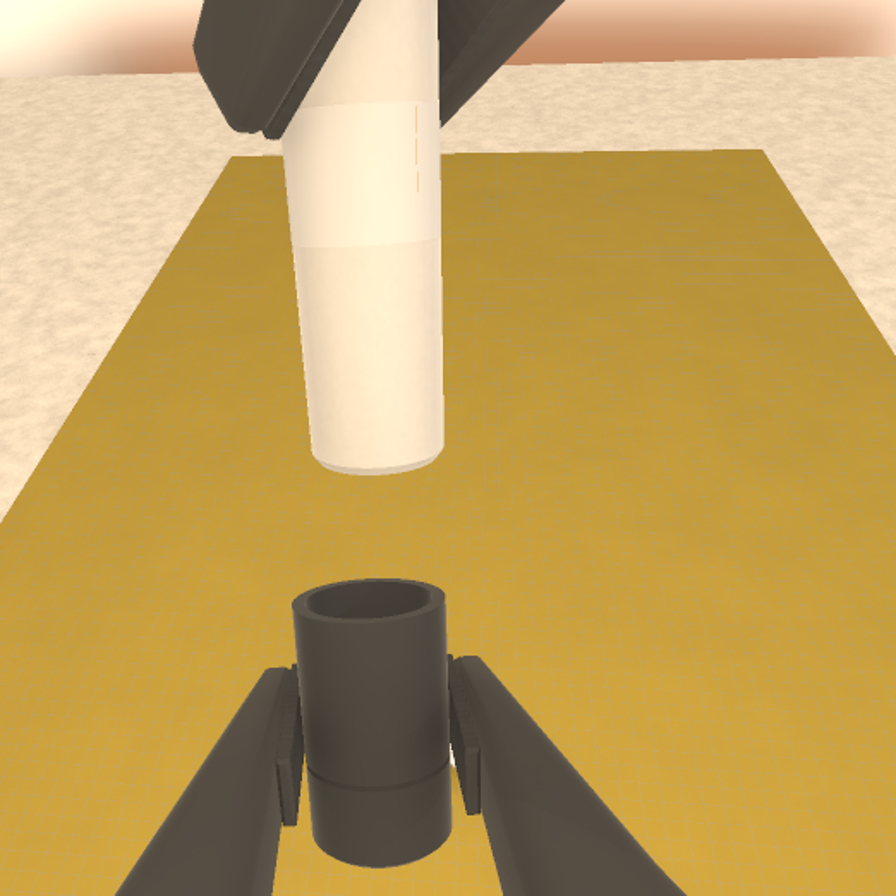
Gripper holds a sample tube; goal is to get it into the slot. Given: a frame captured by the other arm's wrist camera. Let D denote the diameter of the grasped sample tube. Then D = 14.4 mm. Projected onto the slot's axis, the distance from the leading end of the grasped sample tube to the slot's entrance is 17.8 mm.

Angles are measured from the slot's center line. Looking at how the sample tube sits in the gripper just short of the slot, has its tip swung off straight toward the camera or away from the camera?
Its tip has swung 11° away from the camera.

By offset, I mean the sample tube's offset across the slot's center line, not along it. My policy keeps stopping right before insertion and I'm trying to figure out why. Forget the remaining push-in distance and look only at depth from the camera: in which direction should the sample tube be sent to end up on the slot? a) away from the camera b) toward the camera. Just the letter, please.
a

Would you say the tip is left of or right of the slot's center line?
right

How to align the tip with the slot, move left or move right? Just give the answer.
left

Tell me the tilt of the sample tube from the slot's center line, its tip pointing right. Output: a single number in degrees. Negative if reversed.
0

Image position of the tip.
[378, 455]

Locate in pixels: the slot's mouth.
[368, 598]

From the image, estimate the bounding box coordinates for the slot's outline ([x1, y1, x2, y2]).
[304, 581, 432, 618]

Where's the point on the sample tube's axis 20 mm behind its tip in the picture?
[367, 257]

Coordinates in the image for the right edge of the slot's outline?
[432, 595]

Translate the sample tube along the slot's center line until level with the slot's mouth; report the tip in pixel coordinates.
[386, 610]

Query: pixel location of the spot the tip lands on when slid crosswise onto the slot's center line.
[359, 451]

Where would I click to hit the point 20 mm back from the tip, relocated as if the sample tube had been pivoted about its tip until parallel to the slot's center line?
[367, 258]

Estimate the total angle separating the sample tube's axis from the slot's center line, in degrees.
11
